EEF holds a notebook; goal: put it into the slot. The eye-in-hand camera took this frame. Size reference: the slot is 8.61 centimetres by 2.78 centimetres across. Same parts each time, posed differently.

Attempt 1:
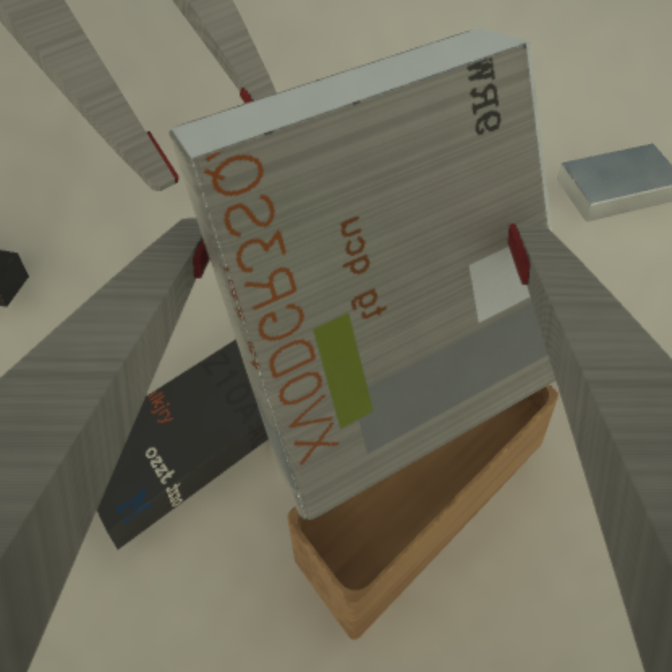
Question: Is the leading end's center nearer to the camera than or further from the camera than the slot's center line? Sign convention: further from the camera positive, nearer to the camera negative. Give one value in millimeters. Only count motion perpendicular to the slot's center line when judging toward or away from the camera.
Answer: -3.6

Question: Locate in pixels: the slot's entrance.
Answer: (432, 450)

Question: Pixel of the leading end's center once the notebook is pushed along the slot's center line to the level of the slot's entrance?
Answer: (421, 460)

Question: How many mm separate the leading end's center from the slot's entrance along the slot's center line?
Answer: 27.7 mm

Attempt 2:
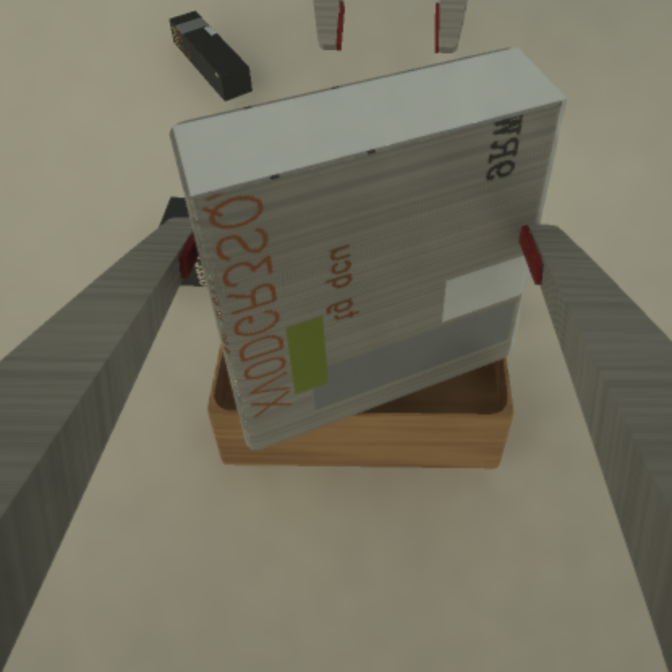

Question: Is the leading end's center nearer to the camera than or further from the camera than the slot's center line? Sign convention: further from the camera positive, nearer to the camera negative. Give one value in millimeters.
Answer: -1.4

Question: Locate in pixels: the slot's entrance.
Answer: (362, 368)

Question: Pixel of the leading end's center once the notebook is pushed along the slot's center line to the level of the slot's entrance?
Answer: (374, 372)

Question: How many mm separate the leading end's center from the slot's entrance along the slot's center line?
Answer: 2.8 mm

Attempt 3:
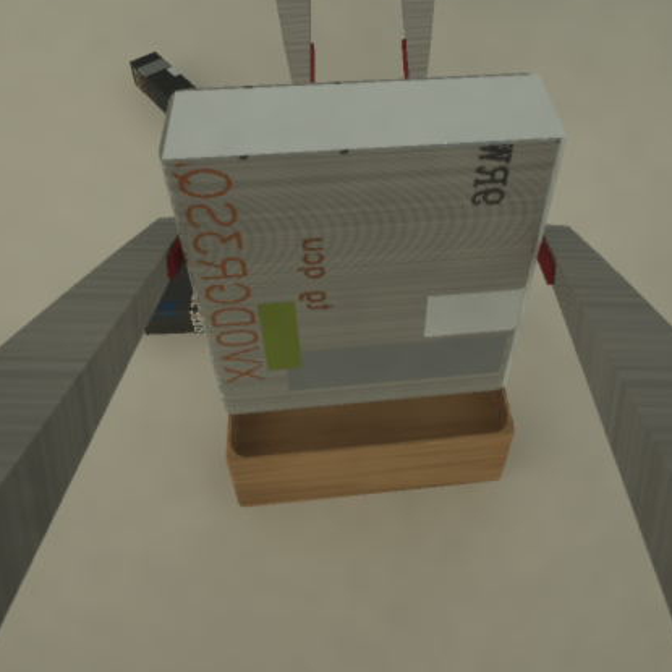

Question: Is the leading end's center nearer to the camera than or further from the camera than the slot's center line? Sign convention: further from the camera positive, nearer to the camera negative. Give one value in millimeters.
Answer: -0.1

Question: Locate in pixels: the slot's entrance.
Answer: (369, 401)

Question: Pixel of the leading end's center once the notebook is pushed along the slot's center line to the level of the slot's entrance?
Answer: (364, 401)

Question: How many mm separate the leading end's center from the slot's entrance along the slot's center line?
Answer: 21.6 mm

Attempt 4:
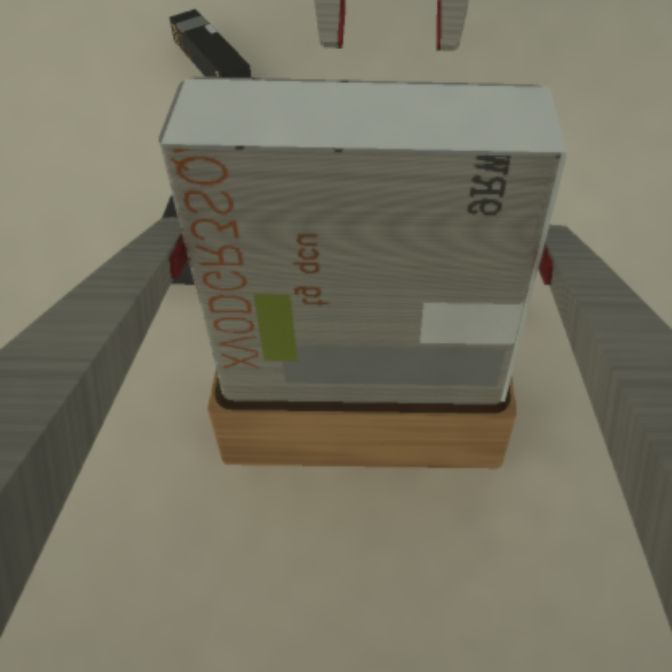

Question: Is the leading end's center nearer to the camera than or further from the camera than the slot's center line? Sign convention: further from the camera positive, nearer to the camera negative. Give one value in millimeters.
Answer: 0.0

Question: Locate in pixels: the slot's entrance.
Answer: (364, 367)

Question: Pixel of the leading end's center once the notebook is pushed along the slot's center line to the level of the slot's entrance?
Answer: (364, 367)

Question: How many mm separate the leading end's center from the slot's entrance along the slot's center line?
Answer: 1.2 mm

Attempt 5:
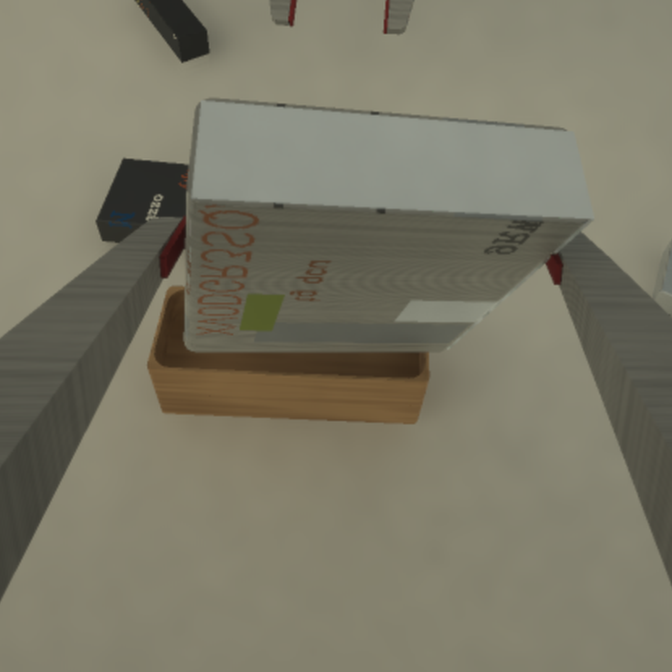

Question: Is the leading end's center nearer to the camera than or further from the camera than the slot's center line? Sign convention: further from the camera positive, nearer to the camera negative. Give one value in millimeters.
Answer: -1.8

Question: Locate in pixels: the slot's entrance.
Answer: (294, 332)

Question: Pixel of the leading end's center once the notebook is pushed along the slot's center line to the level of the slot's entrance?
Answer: (321, 336)

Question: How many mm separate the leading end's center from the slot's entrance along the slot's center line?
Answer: 14.3 mm

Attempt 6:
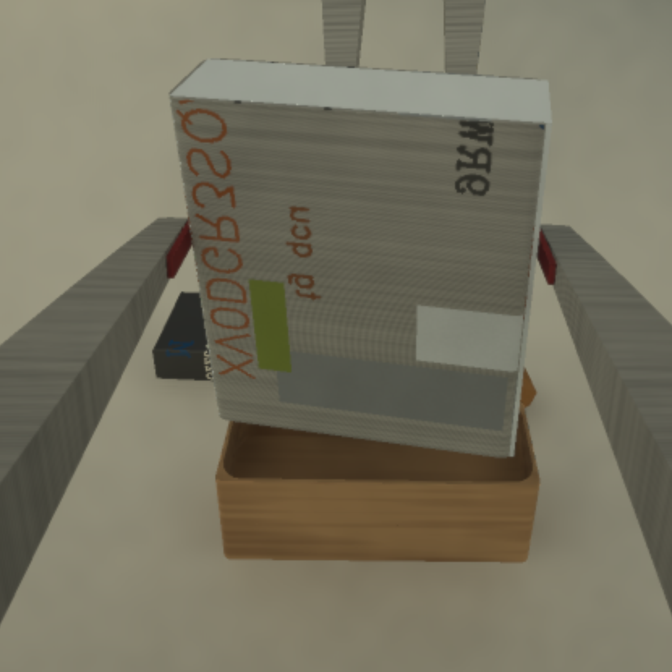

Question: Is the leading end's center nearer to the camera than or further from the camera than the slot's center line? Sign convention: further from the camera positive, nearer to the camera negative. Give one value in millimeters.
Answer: 0.8

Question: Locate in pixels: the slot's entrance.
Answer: (379, 437)

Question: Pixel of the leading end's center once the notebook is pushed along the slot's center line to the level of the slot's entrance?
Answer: (367, 435)

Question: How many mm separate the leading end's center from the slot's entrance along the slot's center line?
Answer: 12.3 mm

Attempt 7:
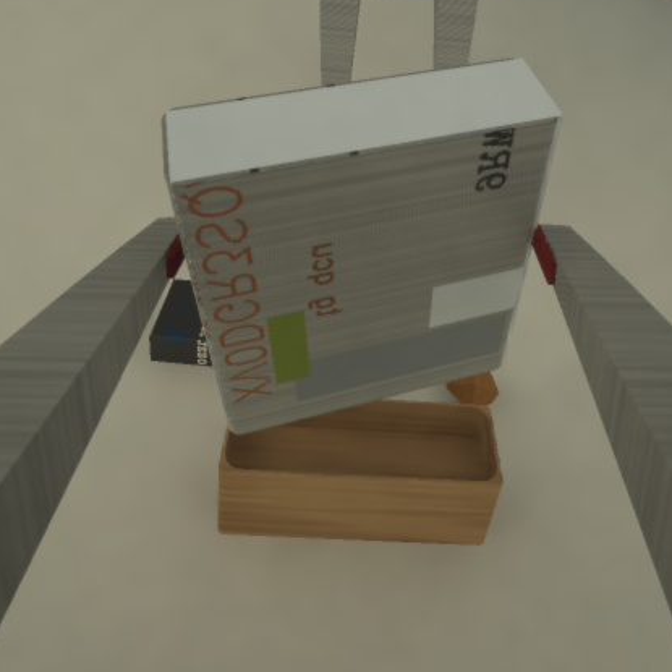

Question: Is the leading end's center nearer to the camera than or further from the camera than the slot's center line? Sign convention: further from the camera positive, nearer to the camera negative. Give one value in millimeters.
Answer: -2.5

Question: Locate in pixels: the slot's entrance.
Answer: (363, 435)

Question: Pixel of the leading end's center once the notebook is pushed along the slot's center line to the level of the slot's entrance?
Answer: (352, 440)

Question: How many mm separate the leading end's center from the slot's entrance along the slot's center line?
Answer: 34.7 mm

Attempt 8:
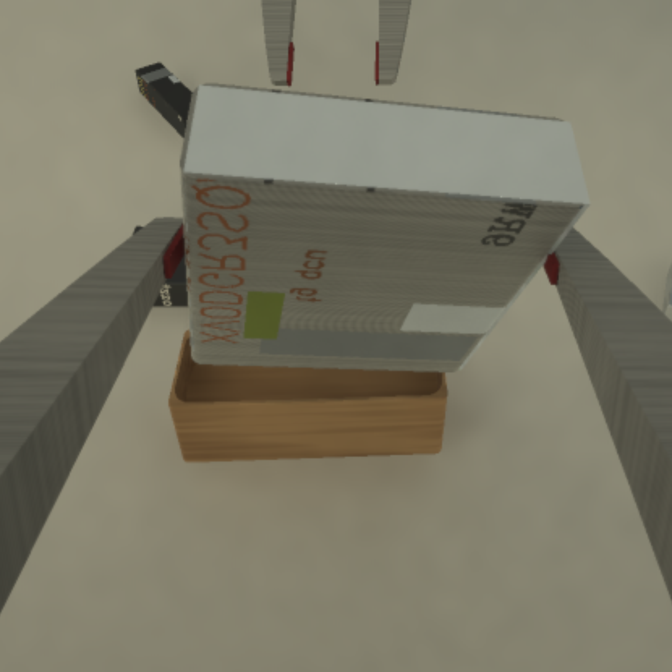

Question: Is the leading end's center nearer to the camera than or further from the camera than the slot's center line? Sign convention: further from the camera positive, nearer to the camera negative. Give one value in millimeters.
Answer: -6.1

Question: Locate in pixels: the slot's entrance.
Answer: (311, 361)

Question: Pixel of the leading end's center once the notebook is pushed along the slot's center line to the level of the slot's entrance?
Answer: (333, 375)

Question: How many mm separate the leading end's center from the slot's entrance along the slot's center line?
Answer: 22.5 mm
